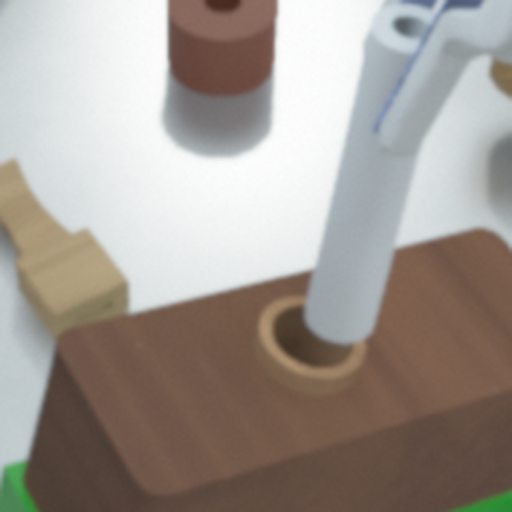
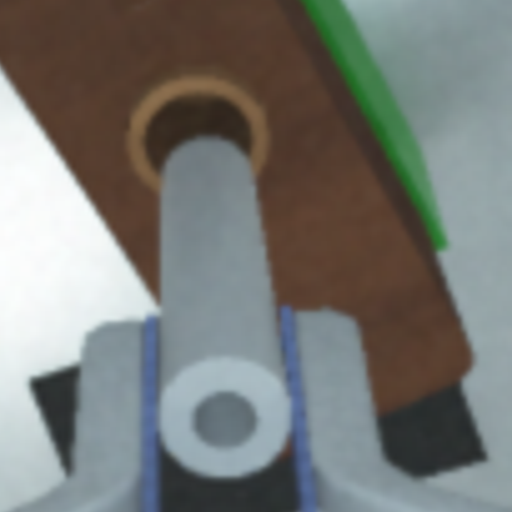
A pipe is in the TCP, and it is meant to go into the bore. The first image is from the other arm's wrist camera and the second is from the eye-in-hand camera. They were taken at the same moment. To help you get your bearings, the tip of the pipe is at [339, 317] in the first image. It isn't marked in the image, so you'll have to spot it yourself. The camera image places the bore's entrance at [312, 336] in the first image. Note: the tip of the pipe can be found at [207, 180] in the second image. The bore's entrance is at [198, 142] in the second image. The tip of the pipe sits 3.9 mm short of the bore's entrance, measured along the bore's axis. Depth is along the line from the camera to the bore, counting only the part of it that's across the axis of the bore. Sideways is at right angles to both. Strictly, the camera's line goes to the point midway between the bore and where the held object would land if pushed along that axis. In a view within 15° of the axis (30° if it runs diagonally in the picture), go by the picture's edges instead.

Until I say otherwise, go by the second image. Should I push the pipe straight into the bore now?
Not yet. Swing the pipe's tail end 7° away from the camera, pivoting on its tip. Move the pipe 3.1 mm towards the camera. Then slide it straight in.
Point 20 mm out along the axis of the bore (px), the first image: [350, 243]
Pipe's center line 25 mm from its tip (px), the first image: [369, 195]
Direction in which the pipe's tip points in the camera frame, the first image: [-0.09, 0.73, 0.68]
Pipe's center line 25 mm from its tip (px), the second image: [213, 267]
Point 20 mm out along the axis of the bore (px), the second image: [202, 223]
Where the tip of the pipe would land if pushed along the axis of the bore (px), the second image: [206, 165]
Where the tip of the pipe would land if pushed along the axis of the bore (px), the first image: [331, 334]
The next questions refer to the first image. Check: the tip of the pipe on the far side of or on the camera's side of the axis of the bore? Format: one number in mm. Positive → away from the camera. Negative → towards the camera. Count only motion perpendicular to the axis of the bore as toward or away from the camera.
+1.9
